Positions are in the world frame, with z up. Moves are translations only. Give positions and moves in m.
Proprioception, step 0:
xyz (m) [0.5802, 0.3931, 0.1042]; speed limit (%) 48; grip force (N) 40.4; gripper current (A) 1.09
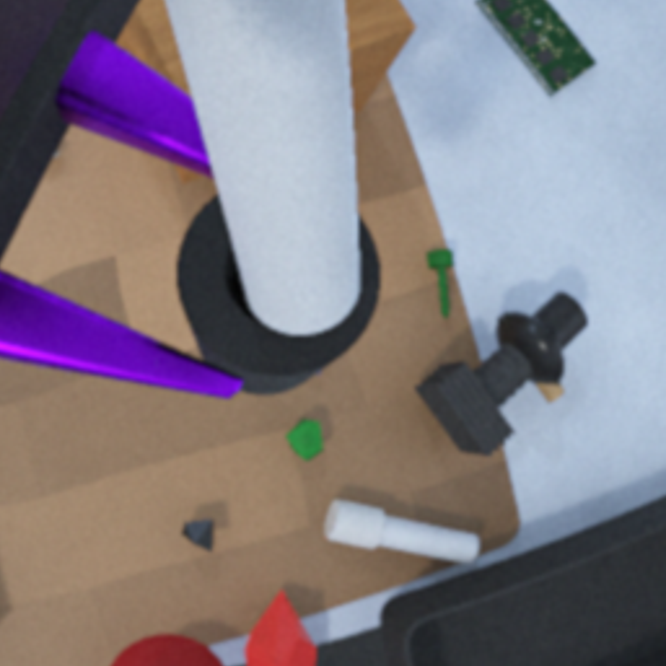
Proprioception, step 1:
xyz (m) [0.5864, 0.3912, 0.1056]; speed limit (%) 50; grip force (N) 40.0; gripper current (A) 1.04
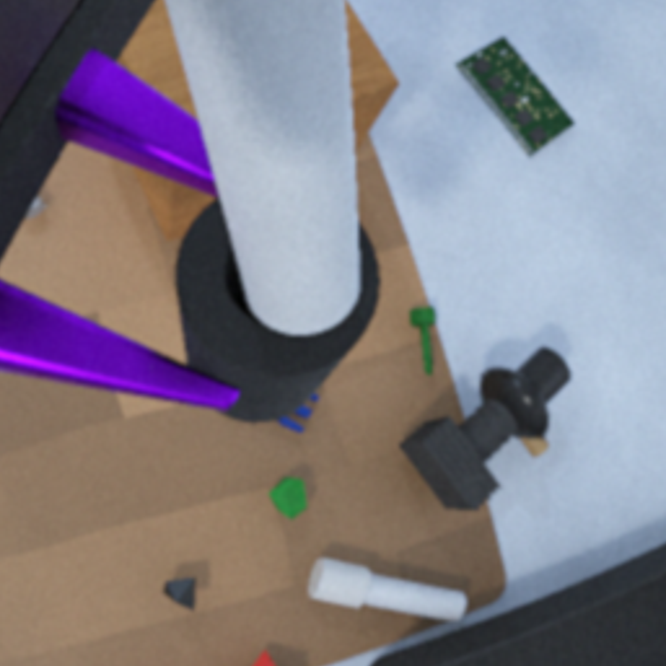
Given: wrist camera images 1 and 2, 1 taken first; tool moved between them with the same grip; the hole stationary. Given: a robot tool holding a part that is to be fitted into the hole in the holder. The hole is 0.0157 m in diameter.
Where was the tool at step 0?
[0.5802, 0.3931, 0.1042]
